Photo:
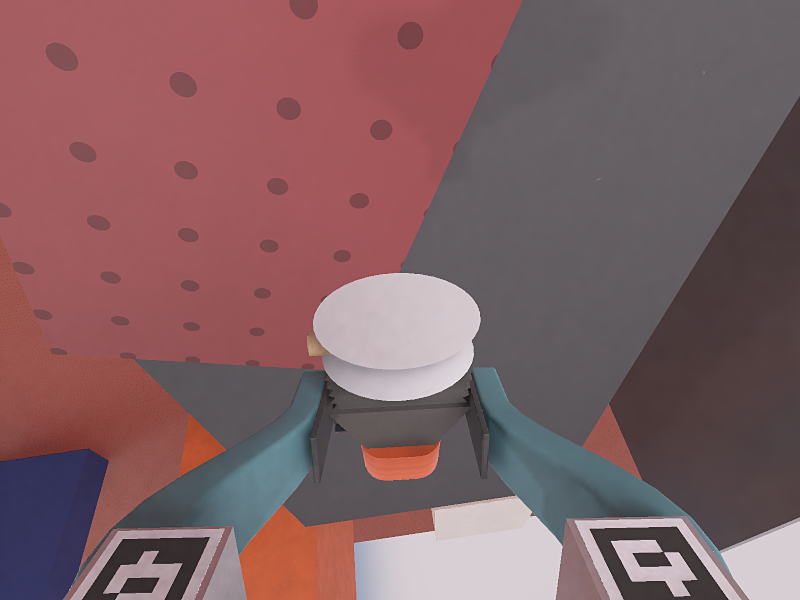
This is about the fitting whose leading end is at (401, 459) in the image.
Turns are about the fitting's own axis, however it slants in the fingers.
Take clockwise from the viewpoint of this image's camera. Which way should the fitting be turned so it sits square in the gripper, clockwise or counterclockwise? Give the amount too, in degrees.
2.3° clockwise

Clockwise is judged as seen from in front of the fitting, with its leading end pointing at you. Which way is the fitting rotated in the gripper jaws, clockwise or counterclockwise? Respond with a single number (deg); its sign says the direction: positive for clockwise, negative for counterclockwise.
2.3

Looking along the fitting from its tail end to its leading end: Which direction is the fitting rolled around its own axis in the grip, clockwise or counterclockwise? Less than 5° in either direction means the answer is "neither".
neither
